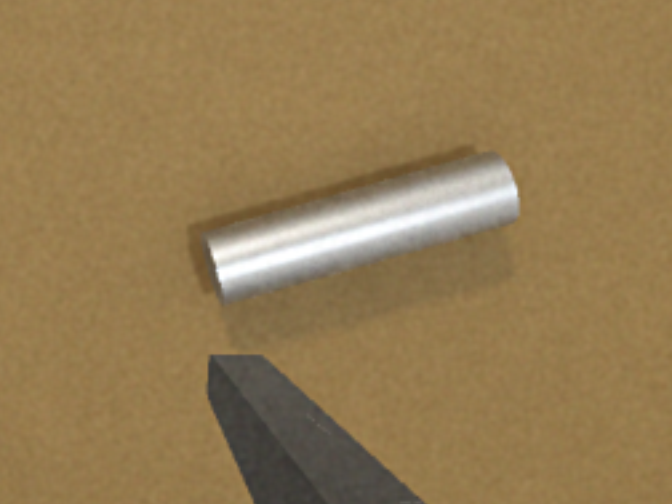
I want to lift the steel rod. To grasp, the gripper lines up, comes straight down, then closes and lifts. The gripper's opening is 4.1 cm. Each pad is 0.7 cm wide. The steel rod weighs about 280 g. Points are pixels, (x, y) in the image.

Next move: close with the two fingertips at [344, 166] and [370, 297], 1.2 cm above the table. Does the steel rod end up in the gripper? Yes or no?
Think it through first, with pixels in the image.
Way in: clear.
The fingers overlap it by 1.0 cm from their tips.
Width at the pads: 2.1 cm
Once gripped, the pads press on it about 5° from head-on.
Weight: about 280 g
Center of mass: [355, 228], 0.0 cm horizontally from the middle of where it's gripped
The pads can hold that.
Answer: Yes
